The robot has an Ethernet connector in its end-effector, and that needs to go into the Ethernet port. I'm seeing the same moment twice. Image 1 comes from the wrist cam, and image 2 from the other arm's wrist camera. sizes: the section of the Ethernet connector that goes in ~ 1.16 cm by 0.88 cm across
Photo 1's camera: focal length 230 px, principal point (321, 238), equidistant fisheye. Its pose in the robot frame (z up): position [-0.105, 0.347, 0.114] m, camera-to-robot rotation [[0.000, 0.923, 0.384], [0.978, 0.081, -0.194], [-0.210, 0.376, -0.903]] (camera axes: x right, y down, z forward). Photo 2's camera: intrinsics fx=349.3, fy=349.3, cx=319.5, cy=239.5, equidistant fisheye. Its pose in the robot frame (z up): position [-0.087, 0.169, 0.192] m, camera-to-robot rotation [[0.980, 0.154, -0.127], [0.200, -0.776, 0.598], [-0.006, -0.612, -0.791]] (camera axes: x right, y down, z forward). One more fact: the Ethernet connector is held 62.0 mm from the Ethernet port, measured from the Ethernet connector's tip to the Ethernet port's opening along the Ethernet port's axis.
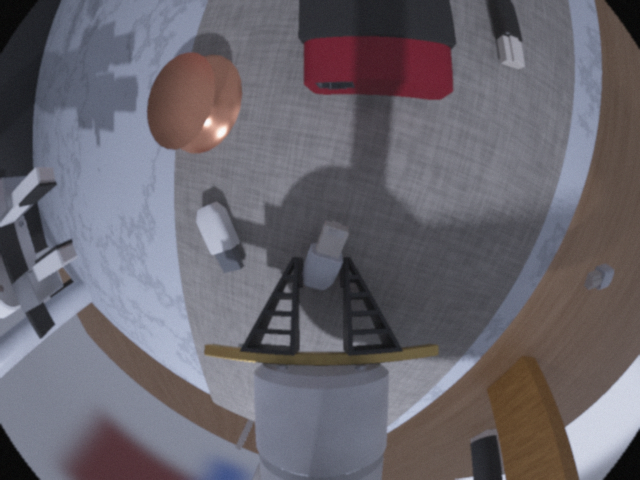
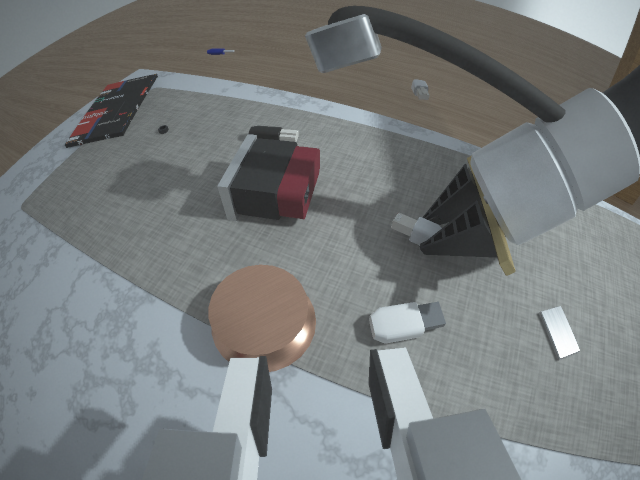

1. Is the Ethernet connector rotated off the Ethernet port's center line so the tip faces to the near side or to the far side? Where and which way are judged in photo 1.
Near side
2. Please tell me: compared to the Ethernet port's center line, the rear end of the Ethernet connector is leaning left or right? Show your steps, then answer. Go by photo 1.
Tip at (337, 226)
30 mm back along its center line: (317, 275)
If it were straight, that would be at (335, 279)
The difference has a component of 18.1 px left
At about 1.88 px/mm, that's 18.1 / 1.88 = 9.6 mm
Its rear end leans asin(9.6 / 30) = 19° that way, so its tip points right
Answer: Left
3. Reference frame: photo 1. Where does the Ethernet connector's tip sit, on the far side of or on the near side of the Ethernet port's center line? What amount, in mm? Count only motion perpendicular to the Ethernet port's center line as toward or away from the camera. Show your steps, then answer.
Photo 1: tip at (337, 226), Ethernet port at (335, 84)
Photo 2: tip at (394, 220), Ethernet port at (306, 194)
Let g be the gap along the axis, d the offset away from photo 1's camera, and s the offset to the right in photo 1
s ≈ 1.4 mm
In photo 1 it looks 63.0 mm out along the axis: 0.96 g + 0.27 d = 63.0
In photo 2 it looks 8.9 mm across the axis (down is positive): 0.79 d - 0.61 s = 8.9
Solving: g = 62.2 mm, d = 12.3 mm
Answer: 12.3 mm to the far side
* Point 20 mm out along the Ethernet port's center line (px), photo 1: (335, 134)
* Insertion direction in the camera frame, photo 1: [0.00, -0.92, -0.38]
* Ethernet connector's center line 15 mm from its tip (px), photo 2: (414, 228)
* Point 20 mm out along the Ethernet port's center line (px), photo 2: (335, 198)
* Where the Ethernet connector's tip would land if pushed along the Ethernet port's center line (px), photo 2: (307, 206)
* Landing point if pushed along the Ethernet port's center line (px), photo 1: (339, 92)
